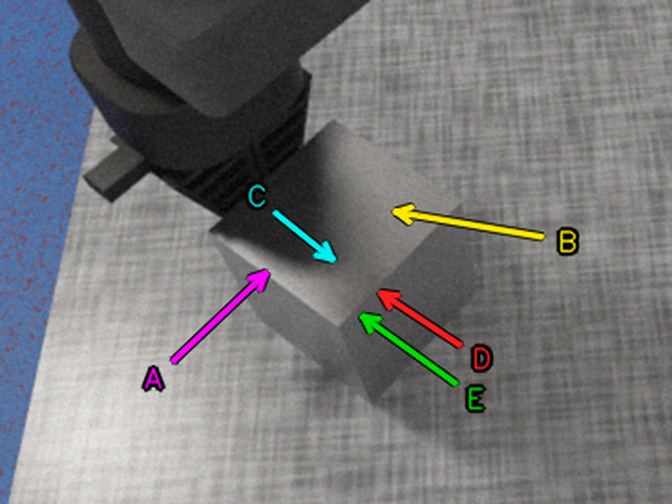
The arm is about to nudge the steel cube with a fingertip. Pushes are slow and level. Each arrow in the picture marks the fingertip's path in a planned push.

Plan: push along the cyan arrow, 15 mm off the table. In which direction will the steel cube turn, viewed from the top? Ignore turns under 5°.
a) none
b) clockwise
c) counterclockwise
a
